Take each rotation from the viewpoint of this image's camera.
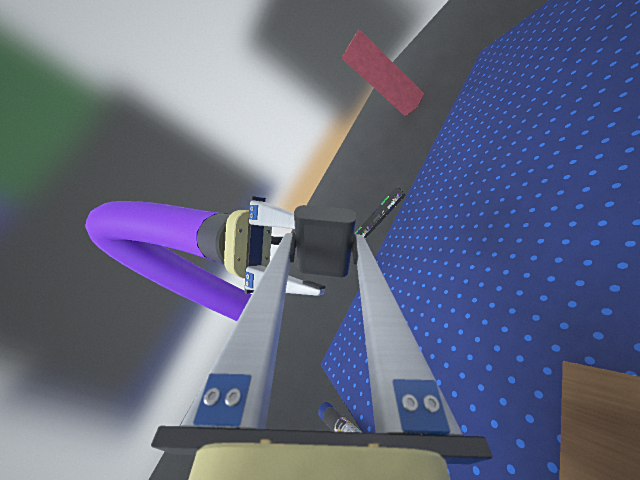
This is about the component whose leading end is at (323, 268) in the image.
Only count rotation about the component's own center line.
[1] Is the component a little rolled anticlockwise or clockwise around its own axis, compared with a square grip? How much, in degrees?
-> 6° clockwise
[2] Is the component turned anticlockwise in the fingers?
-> No
